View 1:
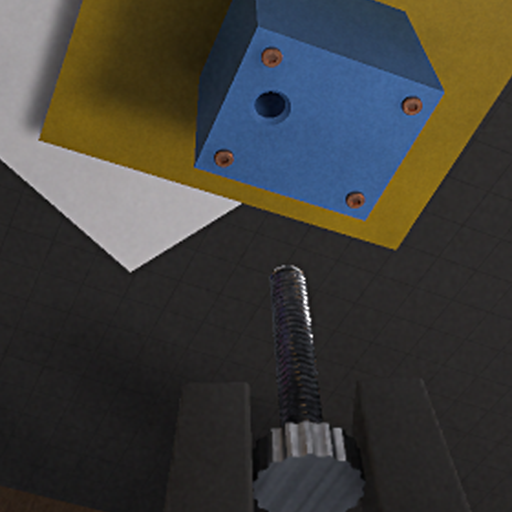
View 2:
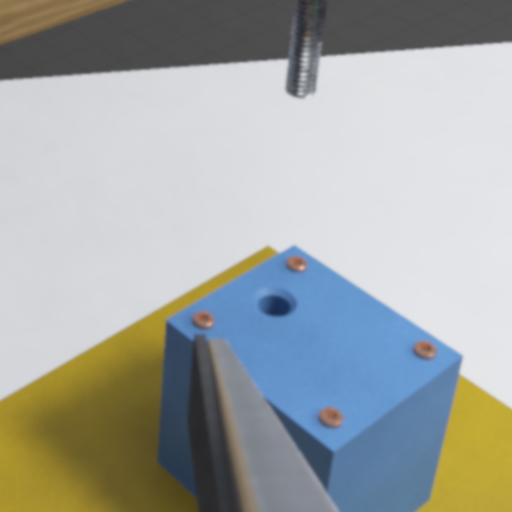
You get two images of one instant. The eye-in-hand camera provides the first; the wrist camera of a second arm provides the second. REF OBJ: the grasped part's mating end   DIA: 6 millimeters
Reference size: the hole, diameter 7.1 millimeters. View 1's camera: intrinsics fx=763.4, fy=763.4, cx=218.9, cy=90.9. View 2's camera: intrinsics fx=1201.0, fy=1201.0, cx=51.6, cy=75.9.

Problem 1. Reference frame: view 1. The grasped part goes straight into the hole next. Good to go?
Yes. It's lined up and straight, so push it straight in.
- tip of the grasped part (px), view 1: (287, 277)
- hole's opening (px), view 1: (270, 107)
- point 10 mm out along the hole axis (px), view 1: (272, 132)
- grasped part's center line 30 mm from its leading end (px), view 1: (303, 439)
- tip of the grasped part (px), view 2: (300, 91)
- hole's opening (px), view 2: (274, 301)
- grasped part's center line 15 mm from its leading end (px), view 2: (308, 21)
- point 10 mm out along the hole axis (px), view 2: (279, 265)
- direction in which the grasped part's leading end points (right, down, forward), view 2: [0.00, 0.86, 0.52]
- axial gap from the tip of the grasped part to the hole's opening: 0.0532 m
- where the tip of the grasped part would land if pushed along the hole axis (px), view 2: (274, 303)
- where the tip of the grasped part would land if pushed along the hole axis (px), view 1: (270, 109)
